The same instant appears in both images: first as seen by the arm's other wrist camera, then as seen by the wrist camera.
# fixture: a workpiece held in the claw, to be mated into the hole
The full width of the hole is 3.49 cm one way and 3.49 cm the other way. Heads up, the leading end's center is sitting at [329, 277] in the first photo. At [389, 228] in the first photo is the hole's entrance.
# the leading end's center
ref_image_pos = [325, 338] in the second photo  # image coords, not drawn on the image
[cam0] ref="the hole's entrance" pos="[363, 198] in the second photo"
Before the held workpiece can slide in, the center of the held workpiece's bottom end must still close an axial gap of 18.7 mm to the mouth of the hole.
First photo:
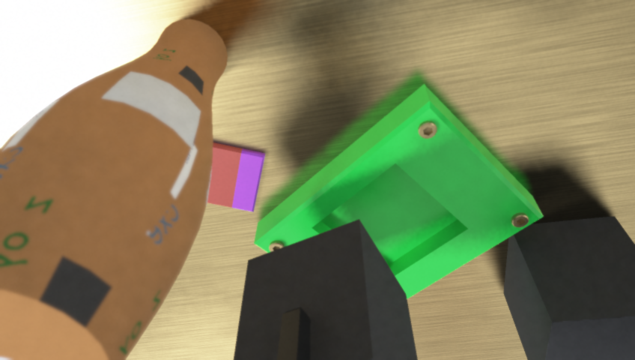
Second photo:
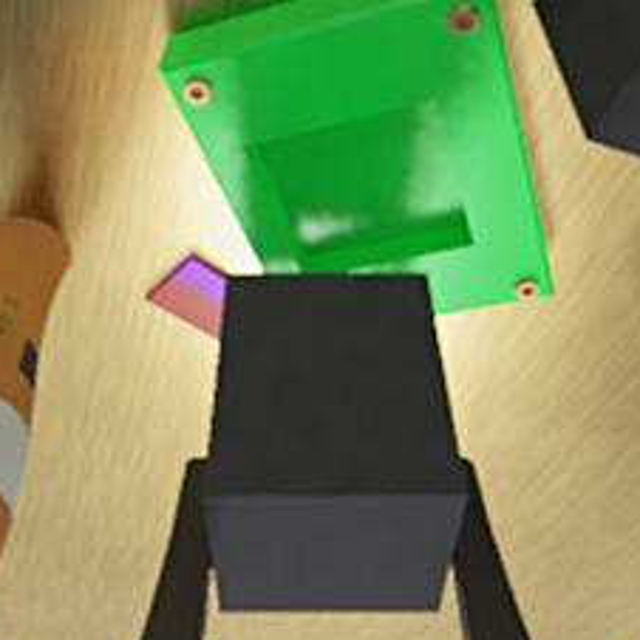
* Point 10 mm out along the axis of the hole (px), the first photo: [392, 250]
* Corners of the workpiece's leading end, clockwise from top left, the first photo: [248, 259], [359, 218], [406, 293], [305, 325]
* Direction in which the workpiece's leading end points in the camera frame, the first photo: [0.00, -0.62, 0.79]
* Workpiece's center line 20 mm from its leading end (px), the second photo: [328, 434]
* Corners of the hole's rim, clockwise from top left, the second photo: [241, 147], [434, 99], [475, 245], [304, 280]
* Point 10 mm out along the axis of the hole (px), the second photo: [363, 234]
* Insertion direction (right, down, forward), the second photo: [0.05, -0.62, 0.78]
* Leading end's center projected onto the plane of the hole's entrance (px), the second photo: [327, 266]
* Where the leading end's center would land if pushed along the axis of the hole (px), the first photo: [329, 233]
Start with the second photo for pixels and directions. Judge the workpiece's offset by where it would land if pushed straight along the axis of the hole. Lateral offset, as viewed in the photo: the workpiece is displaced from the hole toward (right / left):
Left
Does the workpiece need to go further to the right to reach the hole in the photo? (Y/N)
Y
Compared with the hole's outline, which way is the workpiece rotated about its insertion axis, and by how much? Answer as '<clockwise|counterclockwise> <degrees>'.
clockwise 19
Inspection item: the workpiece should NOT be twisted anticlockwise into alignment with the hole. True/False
False
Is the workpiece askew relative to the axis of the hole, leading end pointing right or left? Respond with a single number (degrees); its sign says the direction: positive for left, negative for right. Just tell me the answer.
+3
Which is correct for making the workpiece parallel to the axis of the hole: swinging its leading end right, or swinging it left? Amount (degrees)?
3 degrees right
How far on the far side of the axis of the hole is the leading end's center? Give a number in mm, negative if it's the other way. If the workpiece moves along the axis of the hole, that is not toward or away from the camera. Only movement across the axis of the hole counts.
+17.7
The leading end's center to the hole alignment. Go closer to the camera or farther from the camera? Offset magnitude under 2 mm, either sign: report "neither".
Closer
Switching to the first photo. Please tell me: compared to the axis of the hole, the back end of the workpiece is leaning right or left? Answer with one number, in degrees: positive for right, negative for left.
+1
